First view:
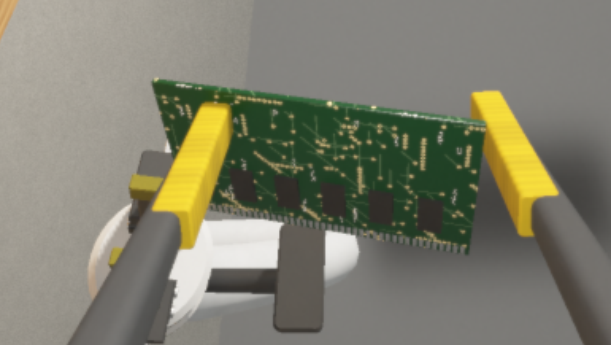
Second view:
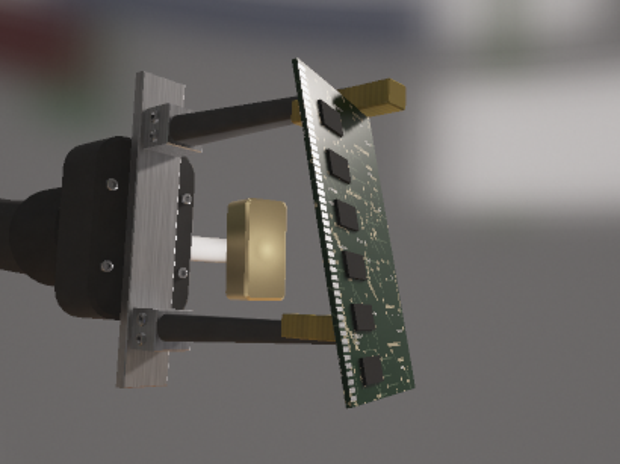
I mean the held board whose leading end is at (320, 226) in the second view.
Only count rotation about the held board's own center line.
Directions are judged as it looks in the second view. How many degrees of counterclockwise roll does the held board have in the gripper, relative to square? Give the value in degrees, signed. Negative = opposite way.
12

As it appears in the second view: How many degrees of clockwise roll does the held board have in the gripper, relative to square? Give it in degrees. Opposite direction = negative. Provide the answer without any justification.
-12

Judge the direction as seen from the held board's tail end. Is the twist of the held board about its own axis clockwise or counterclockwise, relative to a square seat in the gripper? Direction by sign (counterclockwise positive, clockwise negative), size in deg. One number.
-12

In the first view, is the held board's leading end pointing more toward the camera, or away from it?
away

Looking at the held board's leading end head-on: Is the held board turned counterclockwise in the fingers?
yes
